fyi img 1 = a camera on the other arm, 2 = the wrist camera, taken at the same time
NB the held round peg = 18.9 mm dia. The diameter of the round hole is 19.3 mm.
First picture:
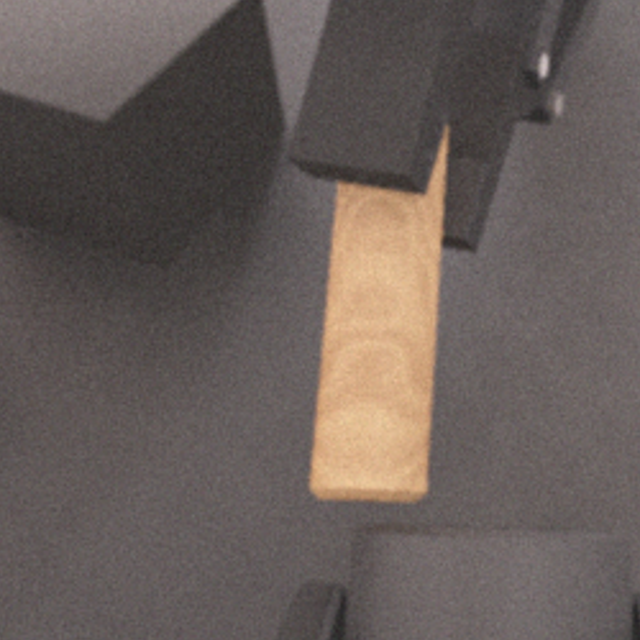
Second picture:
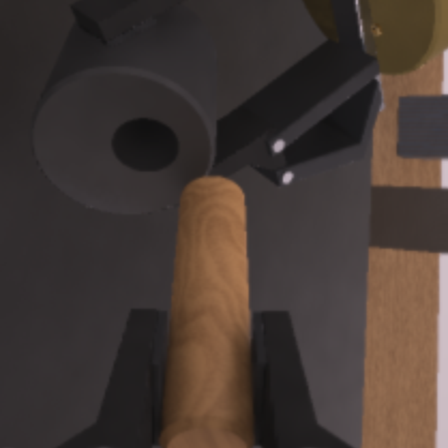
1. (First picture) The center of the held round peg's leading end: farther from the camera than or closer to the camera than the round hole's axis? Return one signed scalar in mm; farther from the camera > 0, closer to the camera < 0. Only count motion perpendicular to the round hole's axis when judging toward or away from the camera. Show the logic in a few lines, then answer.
The first picture: leading end at (368, 500), round hole at (490, 527)
The second picture: leading end at (212, 197), round hole at (145, 145)
Let g be the gap along the axis, d the offset away from the first picture's camera, and s the offset to the right in the first picture
s ≈ -21.7 mm
In the first picture it looks 3.8 mm out along the axis: 1.0 g + 0.01 d = 3.8
In the second picture it looks 21.9 mm across the axis (right is positive): -0.85 d - 0.52 s = 21.9
Solving: g = 3.9 mm, d = -12.5 mm
=> -12.5
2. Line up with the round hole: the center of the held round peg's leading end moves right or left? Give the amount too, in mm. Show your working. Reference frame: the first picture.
Leading end at (368, 500), round hole at (490, 527)
Gap along the axis ≈ 3.9 mm
Pushed straight in, it lands at (366, 524)
Its miss has a component of 124.1 px left
Scale that way ≈ 5.73 px/mm
Offset = 124.1 / 5.73 = 21.7 mm
=> 21.7 mm right
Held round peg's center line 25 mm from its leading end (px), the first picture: (379, 354)
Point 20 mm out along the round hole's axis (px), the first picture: (495, 420)
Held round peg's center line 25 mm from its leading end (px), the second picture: (211, 261)
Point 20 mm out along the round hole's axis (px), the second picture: (137, 192)
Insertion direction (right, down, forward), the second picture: [-0.01, -0.56, 0.83]
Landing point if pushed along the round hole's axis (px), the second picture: (212, 188)
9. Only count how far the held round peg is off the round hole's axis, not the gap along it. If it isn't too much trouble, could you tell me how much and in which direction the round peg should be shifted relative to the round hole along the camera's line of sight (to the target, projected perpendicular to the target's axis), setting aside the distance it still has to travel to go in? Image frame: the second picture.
14.0 mm toward the camera
